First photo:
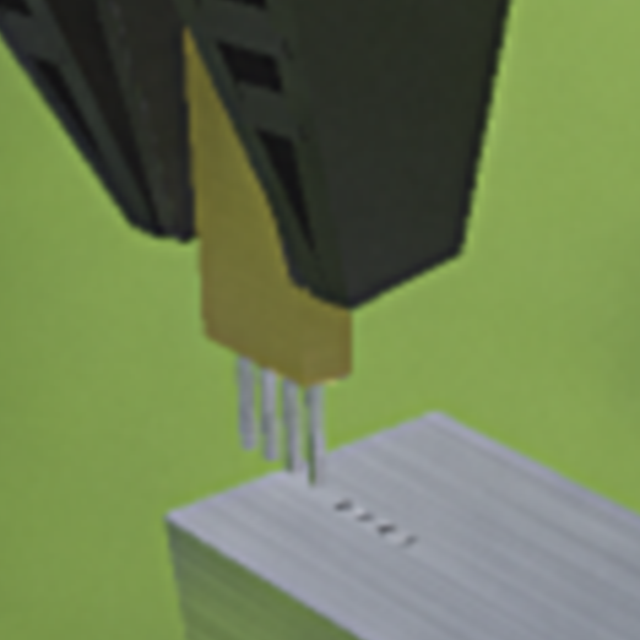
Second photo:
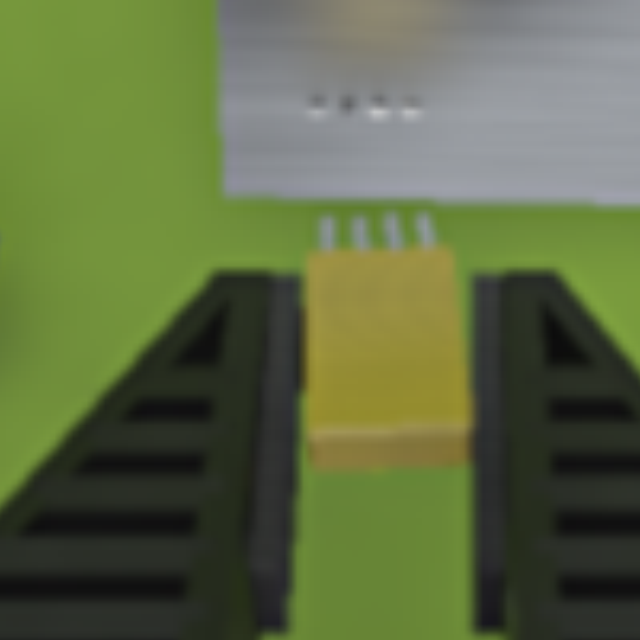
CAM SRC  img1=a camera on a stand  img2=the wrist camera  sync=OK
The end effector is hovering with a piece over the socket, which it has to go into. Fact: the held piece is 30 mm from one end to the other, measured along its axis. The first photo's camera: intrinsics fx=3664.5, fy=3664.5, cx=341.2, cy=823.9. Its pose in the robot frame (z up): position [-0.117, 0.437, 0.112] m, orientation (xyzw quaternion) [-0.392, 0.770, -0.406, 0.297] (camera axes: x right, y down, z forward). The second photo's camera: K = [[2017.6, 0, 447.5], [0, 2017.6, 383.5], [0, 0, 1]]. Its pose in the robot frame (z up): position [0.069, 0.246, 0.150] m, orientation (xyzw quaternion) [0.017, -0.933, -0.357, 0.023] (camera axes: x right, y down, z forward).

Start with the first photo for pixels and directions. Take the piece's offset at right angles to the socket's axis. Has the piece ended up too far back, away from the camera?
No
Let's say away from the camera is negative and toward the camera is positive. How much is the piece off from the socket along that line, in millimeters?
+3.9 mm
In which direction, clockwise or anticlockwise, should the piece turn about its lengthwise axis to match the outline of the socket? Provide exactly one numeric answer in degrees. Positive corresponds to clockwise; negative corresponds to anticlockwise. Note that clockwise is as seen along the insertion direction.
3
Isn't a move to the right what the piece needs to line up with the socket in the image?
Yes
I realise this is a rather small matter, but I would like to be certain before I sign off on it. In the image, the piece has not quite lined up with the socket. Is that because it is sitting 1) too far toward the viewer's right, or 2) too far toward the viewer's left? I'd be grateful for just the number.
2
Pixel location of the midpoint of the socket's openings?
(374, 521)
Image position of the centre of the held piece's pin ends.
(282, 465)
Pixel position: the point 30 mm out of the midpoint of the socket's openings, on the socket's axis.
(306, 63)
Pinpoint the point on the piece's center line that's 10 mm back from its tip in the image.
(274, 310)
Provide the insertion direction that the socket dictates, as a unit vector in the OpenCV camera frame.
[0.14, 0.86, 0.49]
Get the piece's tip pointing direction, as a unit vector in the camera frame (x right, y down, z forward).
[0.04, 0.88, 0.47]
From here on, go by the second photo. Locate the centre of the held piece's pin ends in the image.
(376, 219)
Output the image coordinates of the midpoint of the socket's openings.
(364, 106)
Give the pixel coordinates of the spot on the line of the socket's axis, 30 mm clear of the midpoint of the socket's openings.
(364, 353)
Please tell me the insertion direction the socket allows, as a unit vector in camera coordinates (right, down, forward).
[-0.03, -0.67, 0.74]
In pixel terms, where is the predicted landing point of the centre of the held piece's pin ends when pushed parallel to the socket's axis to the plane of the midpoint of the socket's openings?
(376, 171)
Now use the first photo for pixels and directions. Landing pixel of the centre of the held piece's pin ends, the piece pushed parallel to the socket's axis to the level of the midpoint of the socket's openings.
(298, 560)
